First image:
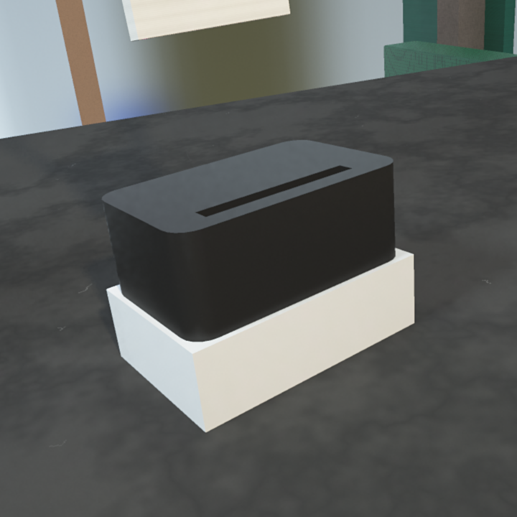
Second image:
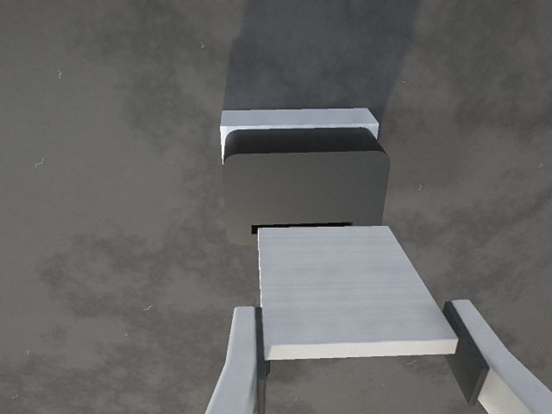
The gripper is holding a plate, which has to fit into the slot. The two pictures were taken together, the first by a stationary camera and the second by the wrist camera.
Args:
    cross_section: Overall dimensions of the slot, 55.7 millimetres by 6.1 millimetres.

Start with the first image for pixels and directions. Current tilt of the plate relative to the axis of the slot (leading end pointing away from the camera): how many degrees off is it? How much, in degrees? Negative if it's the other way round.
-4
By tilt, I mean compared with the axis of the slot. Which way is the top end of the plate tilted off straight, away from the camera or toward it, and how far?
Away from the camera, 4 degrees
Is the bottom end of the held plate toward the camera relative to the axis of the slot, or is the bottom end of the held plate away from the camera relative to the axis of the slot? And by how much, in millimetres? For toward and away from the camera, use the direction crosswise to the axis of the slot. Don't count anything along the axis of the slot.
Away, 25.2 mm
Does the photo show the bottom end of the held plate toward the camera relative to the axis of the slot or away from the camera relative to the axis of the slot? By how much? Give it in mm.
Away, 25.2 mm
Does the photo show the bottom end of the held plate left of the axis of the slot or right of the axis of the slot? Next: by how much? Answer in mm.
Left, 13.8 mm
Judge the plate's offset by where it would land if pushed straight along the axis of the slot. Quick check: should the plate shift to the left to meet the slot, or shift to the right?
It should shift to the right.
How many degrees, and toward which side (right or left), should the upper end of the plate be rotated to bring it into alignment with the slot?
3° to the right
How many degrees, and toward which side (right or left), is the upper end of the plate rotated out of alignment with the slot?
3° to the left
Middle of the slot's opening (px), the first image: [278, 189]
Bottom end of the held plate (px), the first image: [215, 27]
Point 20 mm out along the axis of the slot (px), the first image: [271, 123]
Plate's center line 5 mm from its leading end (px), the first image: [212, 10]
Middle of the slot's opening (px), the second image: [302, 228]
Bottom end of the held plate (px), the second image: [323, 232]
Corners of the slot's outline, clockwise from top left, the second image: [251, 225], [352, 221], [351, 231], [251, 234]
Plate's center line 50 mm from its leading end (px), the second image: [347, 307]
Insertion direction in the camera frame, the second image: [-0.06, -0.51, 0.86]
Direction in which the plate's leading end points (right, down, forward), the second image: [-0.06, -0.43, 0.90]
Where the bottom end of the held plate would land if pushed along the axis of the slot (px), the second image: [308, 181]
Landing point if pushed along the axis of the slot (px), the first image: [233, 171]
